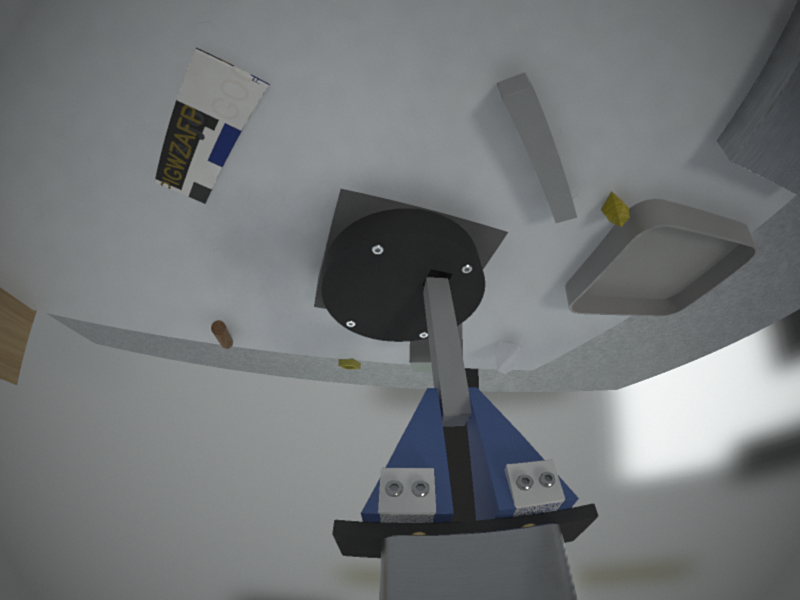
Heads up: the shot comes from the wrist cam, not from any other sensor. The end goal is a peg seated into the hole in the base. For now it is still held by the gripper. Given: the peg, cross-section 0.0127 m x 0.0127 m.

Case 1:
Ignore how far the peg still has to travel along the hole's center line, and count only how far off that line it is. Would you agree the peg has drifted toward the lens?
No

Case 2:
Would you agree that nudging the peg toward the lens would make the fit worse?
No

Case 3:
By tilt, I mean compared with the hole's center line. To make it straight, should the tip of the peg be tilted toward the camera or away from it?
The tip should be tilted 4° toward the camera.

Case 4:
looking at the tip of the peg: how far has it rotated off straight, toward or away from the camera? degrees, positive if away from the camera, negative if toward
+4°

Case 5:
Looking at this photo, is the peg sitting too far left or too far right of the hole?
It's sitting too far left.

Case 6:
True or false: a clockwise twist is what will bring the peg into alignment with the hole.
True

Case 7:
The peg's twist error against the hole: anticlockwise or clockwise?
The twist error is anticlockwise.

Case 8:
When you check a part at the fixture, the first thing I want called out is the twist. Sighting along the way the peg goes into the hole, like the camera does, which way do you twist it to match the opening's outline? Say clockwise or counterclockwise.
clockwise
